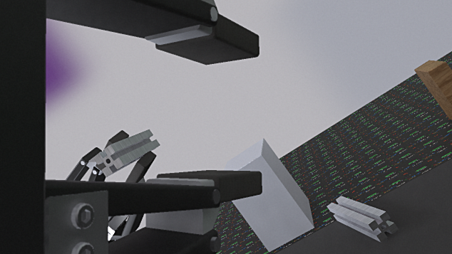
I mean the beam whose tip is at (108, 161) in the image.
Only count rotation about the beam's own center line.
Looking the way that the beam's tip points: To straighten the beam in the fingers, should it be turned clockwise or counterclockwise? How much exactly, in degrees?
19° clockwise

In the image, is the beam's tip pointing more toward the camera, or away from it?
toward
